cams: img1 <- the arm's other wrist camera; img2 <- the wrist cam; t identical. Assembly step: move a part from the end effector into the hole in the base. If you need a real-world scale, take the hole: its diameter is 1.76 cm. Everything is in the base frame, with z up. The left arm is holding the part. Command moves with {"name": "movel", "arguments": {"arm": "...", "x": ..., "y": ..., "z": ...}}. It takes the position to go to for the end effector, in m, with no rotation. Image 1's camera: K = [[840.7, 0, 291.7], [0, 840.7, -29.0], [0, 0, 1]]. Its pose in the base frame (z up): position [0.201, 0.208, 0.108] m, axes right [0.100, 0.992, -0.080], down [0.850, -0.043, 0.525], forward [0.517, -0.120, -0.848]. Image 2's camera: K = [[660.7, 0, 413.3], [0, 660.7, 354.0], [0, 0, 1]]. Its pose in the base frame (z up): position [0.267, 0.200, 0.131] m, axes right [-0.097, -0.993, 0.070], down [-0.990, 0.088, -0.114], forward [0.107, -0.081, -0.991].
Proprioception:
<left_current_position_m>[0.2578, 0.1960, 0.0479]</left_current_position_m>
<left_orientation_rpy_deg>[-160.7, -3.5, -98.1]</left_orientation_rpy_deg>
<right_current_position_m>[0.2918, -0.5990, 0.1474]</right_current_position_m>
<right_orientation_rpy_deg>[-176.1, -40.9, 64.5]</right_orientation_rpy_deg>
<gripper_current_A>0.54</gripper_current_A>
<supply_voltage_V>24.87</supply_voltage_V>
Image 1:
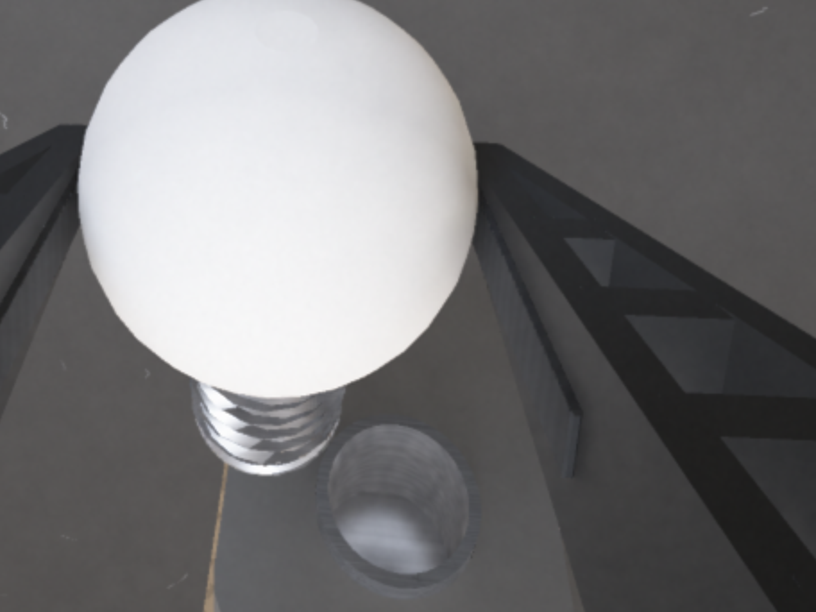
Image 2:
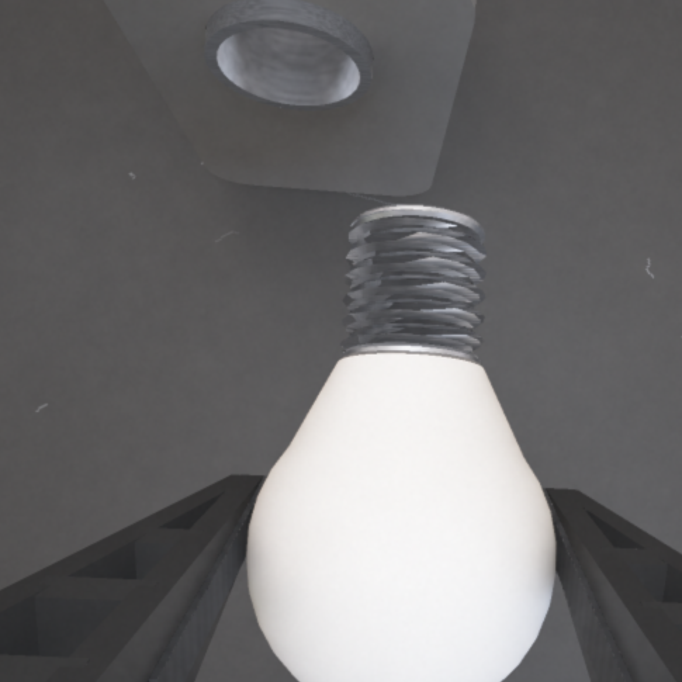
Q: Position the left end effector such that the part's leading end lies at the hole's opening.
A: {"name": "movel", "arguments": {"arm": "left", "x": 0.2798, "y": 0.2099, "z": 0.0465}}

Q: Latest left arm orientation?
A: [-160.7, -3.5, -98.1]

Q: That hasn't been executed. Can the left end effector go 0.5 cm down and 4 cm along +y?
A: {"name": "movel", "arguments": {"arm": "left", "x": 0.2578, "y": 0.2360, "z": 0.0429}}
